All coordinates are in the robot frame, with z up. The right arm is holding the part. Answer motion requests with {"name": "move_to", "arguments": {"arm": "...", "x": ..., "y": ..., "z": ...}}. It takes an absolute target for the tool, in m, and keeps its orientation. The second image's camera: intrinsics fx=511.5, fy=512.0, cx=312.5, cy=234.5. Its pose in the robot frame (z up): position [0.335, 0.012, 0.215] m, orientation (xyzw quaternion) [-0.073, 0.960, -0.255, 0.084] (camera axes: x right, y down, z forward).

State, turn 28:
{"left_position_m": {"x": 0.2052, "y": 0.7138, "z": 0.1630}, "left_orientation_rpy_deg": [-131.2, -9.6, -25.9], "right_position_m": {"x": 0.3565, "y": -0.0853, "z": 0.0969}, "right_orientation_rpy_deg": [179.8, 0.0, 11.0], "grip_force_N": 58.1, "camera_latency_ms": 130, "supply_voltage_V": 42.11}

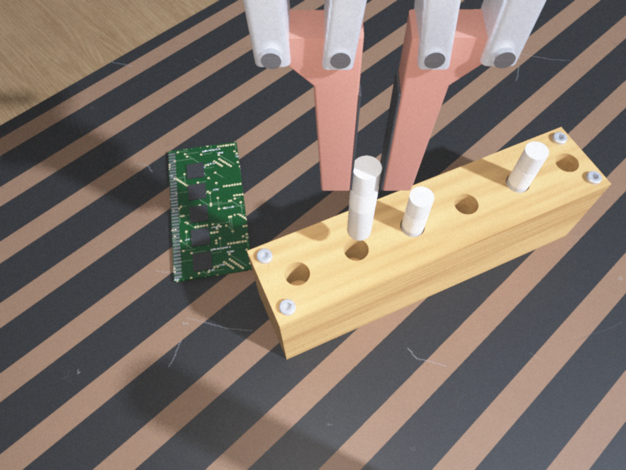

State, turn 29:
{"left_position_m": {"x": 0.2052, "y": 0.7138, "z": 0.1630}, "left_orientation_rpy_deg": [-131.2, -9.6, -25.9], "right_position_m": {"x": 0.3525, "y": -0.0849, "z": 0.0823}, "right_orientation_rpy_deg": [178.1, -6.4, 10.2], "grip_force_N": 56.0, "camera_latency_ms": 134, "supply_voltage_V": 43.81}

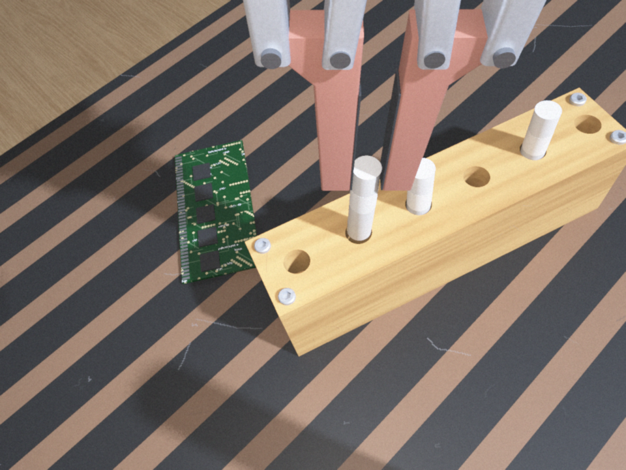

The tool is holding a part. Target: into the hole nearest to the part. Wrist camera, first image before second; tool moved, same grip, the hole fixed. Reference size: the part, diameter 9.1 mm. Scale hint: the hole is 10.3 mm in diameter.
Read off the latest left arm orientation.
[-131.2, -9.6, -25.9]

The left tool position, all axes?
{"x": 0.2052, "y": 0.7138, "z": 0.1630}
